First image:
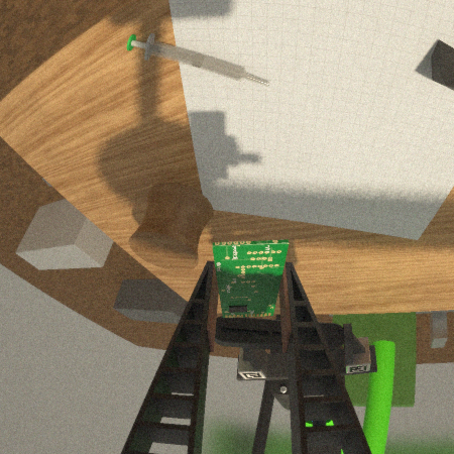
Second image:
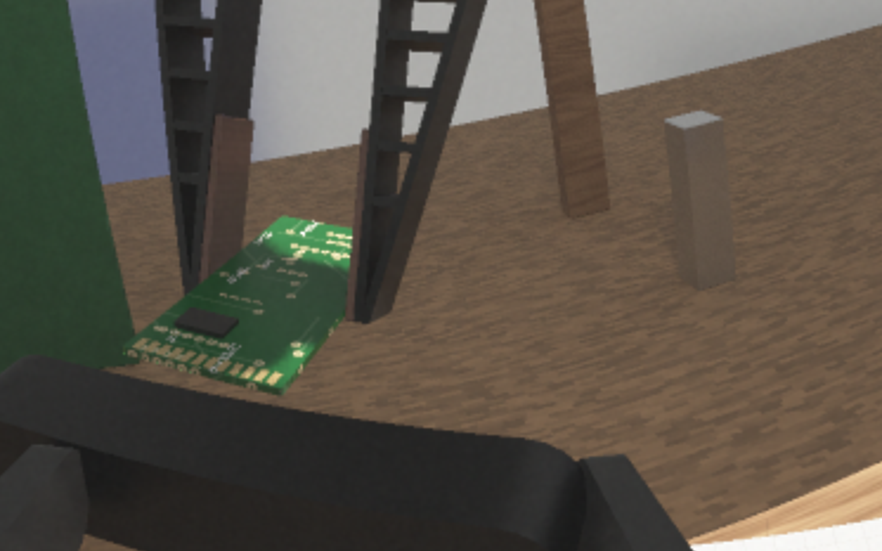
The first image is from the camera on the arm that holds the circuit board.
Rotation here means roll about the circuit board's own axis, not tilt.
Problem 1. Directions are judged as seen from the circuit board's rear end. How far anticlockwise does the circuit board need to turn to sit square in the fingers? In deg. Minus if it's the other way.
-3.9
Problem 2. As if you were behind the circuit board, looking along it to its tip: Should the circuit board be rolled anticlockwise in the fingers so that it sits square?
no
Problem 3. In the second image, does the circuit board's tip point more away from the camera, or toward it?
toward
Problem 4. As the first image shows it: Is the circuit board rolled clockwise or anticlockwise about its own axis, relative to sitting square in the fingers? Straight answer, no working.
anticlockwise
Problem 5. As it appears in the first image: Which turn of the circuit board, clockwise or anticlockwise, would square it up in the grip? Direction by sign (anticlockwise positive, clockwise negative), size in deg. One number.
-3.9
